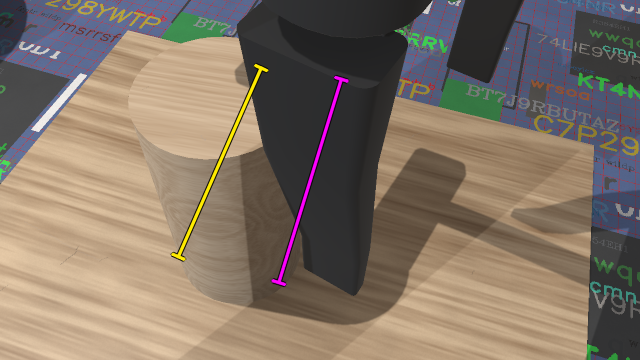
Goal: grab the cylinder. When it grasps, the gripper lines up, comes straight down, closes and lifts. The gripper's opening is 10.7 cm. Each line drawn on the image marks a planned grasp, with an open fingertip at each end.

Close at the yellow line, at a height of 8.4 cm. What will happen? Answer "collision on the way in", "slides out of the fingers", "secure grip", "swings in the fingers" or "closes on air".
secure grip
